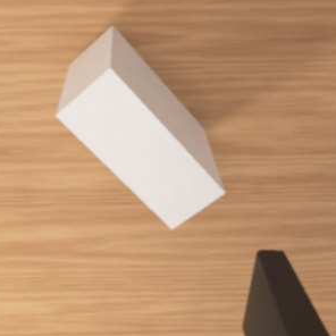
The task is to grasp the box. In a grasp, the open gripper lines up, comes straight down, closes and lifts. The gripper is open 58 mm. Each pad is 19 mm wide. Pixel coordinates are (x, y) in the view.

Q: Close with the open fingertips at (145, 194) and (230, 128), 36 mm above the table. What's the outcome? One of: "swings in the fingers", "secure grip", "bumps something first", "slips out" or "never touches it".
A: secure grip
